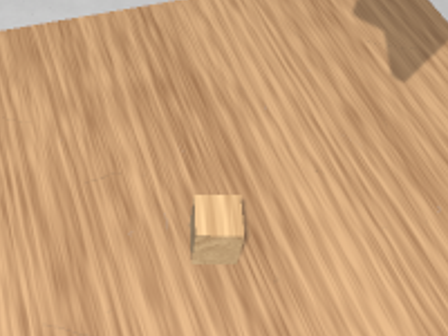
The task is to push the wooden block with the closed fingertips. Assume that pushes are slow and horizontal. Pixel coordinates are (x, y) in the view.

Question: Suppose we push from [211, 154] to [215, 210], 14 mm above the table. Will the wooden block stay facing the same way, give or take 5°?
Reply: Yes
